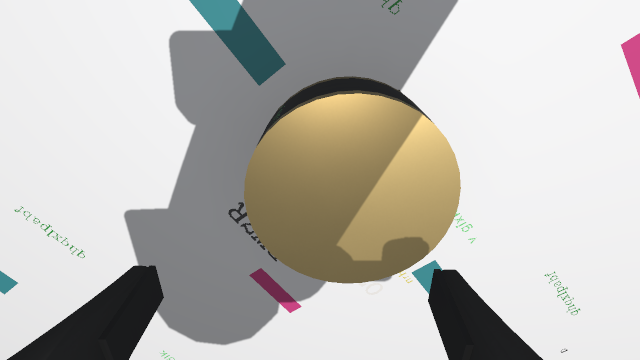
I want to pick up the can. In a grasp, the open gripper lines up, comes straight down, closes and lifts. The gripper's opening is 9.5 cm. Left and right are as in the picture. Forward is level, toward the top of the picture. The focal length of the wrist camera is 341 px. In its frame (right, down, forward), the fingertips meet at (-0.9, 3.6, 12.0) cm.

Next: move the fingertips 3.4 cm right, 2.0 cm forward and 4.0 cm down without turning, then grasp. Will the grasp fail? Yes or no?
Yes

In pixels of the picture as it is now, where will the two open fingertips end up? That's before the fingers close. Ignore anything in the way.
(270, 181) and (491, 183)

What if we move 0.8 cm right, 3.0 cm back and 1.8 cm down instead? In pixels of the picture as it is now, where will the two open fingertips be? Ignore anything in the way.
(210, 303) and (427, 306)

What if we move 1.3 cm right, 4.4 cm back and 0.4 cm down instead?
(217, 353) and (443, 357)

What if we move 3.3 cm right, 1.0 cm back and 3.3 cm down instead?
(268, 247) and (481, 249)
